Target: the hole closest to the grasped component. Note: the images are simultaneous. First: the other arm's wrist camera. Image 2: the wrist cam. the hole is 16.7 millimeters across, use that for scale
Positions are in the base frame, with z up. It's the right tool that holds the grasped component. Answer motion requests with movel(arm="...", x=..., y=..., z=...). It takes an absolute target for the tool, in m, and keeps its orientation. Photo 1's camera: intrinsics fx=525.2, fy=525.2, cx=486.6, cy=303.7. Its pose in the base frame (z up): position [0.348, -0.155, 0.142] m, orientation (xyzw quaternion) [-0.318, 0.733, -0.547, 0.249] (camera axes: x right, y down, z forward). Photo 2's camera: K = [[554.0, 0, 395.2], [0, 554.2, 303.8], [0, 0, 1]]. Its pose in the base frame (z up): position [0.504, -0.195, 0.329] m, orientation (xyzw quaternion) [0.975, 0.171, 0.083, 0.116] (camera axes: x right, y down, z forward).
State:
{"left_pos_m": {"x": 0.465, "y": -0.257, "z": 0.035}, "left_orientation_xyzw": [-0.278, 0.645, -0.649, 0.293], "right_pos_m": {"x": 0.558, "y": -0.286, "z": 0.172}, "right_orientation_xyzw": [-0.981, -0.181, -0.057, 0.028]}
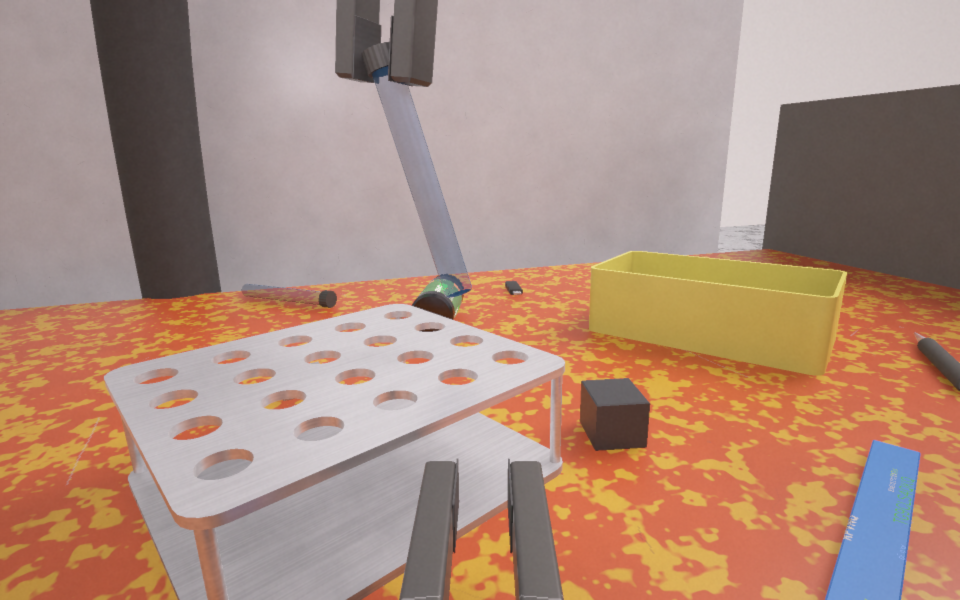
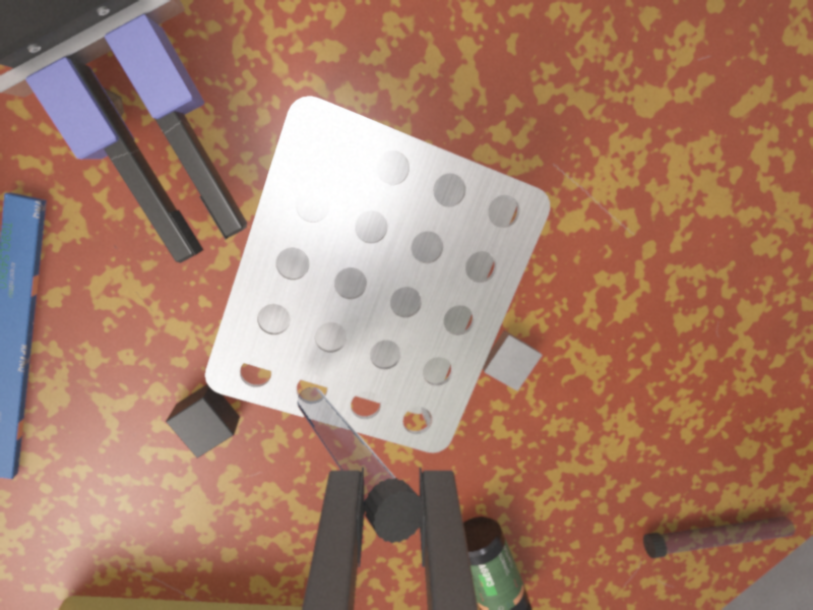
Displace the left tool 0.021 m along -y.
movel(arm="left", x=0.465, y=-0.278, z=0.035)

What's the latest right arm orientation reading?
[-0.981, -0.181, -0.057, 0.028]
